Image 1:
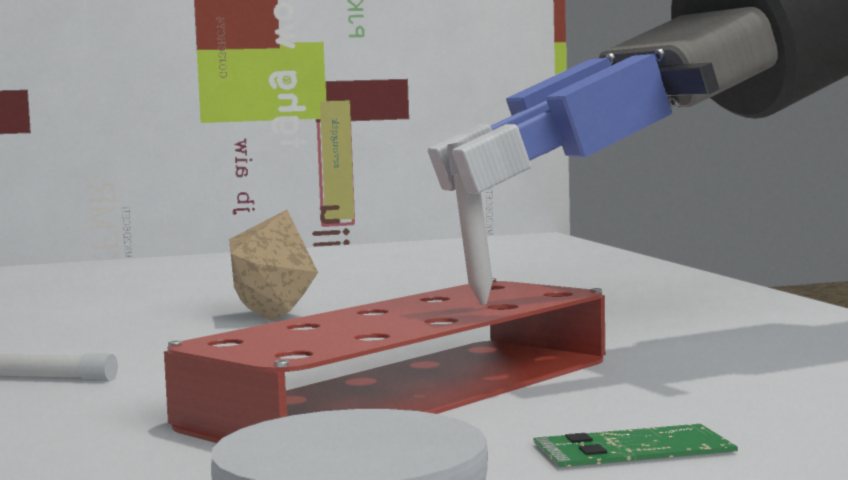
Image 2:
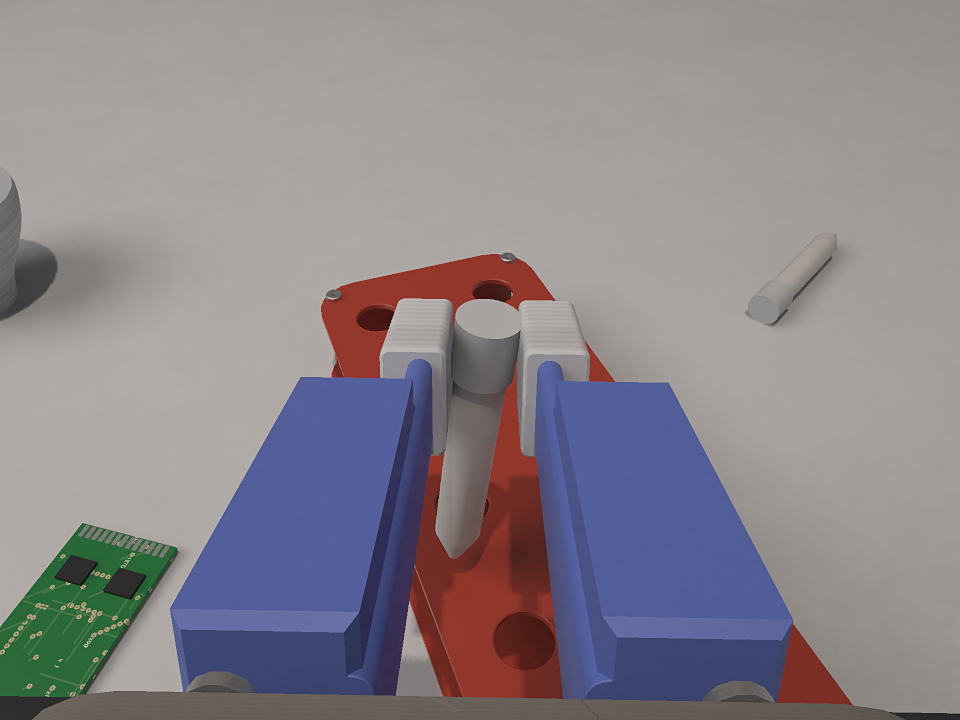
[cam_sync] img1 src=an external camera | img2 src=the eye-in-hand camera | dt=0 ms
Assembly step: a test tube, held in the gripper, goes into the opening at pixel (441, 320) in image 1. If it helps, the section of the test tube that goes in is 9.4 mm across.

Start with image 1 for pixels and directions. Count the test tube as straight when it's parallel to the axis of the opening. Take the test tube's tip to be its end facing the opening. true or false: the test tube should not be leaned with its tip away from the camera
false
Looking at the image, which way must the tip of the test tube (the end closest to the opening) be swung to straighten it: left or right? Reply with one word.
left
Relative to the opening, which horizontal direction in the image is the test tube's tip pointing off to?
Right
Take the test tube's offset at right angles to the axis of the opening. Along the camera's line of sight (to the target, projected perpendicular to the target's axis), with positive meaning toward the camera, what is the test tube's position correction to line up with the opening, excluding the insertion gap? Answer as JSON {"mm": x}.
{"mm": 6.8}
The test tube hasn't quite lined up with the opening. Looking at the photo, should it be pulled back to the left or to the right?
It should be pulled back to the left.
